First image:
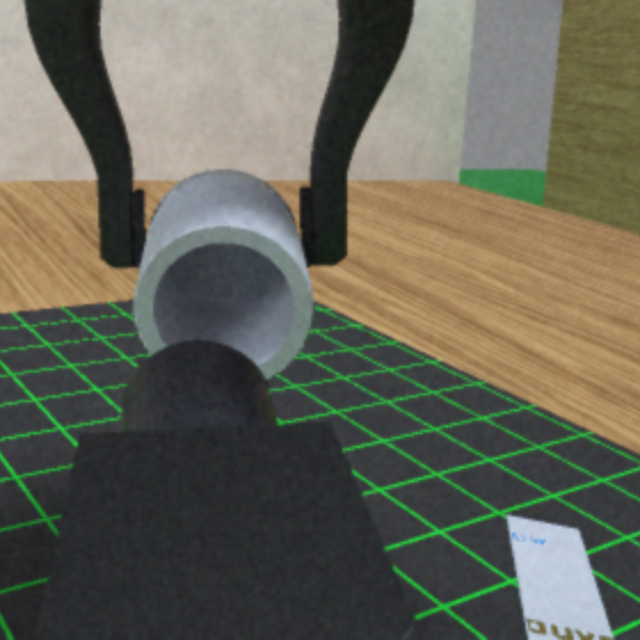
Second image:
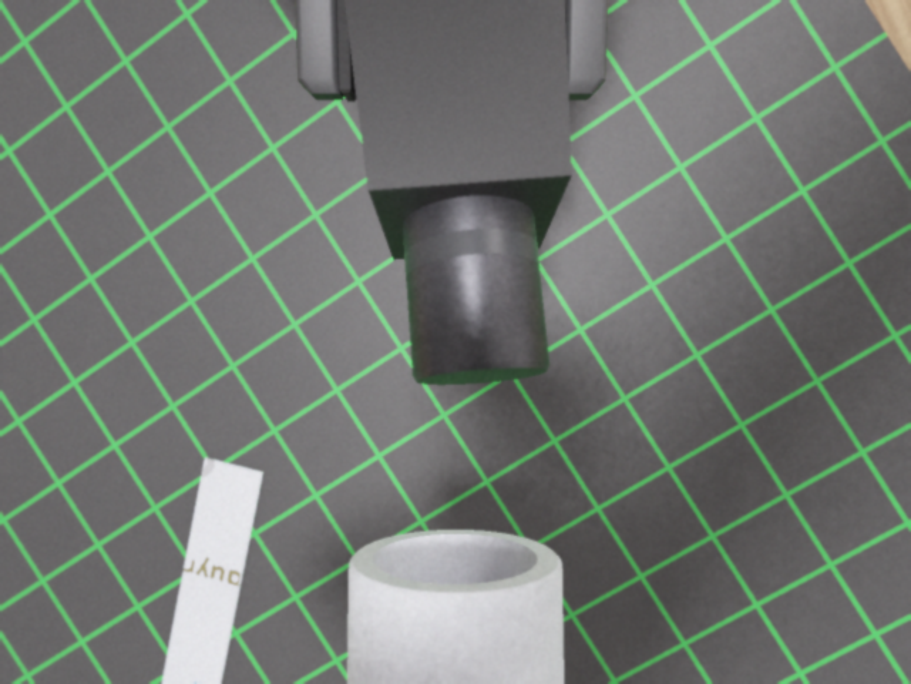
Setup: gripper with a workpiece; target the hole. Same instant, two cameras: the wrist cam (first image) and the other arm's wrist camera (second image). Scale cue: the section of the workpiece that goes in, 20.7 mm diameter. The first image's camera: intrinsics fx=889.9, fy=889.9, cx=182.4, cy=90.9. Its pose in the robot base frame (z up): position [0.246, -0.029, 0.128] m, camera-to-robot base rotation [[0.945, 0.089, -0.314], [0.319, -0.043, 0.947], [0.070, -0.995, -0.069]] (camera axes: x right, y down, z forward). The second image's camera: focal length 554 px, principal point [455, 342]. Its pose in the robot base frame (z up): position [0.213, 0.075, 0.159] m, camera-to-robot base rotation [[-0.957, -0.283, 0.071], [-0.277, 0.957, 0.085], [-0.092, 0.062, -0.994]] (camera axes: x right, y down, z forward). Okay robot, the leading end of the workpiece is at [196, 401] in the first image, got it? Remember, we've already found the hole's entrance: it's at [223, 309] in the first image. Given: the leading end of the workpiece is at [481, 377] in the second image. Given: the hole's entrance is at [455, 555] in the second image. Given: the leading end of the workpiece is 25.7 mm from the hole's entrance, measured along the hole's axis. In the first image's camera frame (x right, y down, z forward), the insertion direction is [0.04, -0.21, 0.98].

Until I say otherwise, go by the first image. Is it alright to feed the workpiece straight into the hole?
Not yet. Tilt the workpiece's back end 5 degrees left and 5 degrees closer to the camera, pivoting on its tip. Shift the workpiece 3.8 mm right and 1.4 mm closer to the camera. Then push it straight in.
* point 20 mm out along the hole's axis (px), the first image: [224, 371]
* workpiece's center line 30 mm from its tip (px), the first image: [211, 577]
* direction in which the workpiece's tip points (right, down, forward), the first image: [-0.04, -0.29, 0.96]
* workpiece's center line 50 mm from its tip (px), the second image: [455, 77]
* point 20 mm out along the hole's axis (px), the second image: [455, 415]
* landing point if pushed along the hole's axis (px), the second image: [482, 553]
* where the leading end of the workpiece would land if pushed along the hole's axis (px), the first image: [200, 316]

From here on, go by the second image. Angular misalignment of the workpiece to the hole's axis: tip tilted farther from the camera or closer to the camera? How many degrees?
closer, 5 degrees

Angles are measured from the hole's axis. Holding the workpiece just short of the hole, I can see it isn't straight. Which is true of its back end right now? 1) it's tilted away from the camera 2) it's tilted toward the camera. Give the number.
1

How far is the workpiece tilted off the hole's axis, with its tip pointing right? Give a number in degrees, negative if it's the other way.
5

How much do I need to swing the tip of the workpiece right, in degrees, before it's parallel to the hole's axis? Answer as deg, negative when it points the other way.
-5
